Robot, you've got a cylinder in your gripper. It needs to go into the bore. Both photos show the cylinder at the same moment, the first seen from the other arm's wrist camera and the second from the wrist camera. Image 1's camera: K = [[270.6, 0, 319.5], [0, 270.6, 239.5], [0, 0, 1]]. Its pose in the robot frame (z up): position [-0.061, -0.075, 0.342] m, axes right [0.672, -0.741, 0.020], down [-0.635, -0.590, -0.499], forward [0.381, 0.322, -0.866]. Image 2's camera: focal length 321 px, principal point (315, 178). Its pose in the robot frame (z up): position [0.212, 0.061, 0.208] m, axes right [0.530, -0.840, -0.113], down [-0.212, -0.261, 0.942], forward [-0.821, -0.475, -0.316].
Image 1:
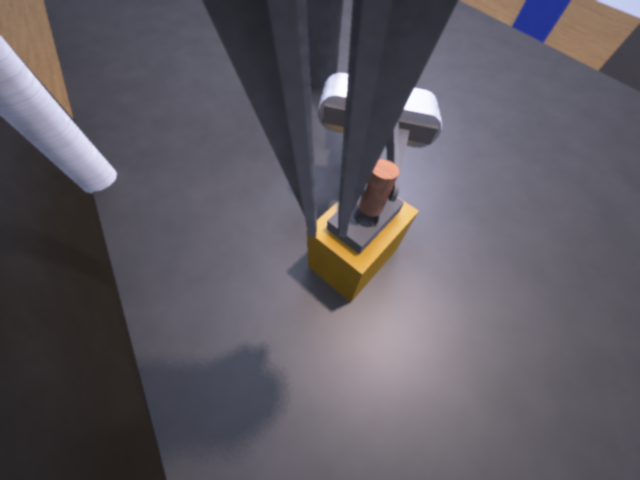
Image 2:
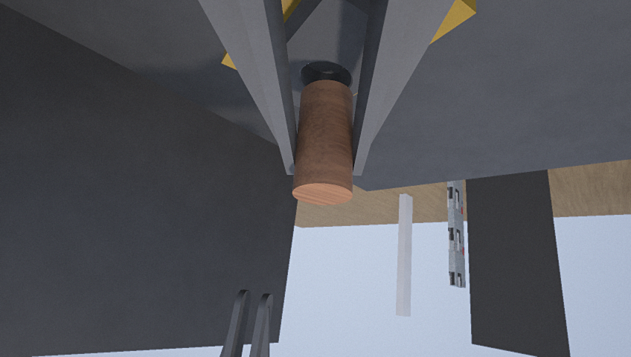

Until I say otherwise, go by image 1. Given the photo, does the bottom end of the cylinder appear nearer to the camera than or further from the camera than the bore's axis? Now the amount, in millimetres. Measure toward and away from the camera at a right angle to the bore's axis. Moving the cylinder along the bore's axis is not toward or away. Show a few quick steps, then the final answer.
Image 1: tip at (370, 206), bore at (366, 216)
Image 2: tip at (326, 97), bore at (325, 79)
Let g be the gap along the axis, d the offset away from image 1's camera, and s the offset to the right in image 1
s ≈ 1.3 mm
In image 1 it looks 10.3 mm out along the axis: 0.59 g + 0.8 d = 10.3
In image 2 it looks 8.0 mm out along the axis: 0.81 g - 0.58 d + 0.06 s = 8.0
Solving: g = 12.4 mm, d = 3.7 mm
So: Further, 3.7 mm
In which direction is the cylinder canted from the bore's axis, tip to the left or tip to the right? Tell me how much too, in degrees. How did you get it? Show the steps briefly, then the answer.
Tip at (370, 206)
30 mm back along its center line: (379, 185)
If it were straight, that would be at (376, 187)
The difference has a component of 1.6 px to the right
At about 1.11 px/mm, that's 1.6 / 1.11 = 1.4 mm
Its back end leans asin(1.4 / 30) = 3° that way, so its tip points to the left
So: Left, 3°
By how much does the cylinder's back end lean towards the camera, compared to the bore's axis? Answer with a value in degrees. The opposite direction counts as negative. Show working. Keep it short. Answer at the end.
If it were straight, the cylinder would be seen about 39° from end-on
It's seen about 44° from end-on
Its back end leans 44 - 39 = 5° further from the camera, so its tip points nearer to the camera
So: -5
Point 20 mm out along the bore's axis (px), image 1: (370, 204)
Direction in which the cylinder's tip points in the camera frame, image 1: [-0.10, 0.56, 0.82]
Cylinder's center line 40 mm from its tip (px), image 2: (323, 175)
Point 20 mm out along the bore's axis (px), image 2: (320, 115)
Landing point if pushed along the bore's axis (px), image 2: (329, 75)
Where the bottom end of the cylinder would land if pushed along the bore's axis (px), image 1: (368, 214)
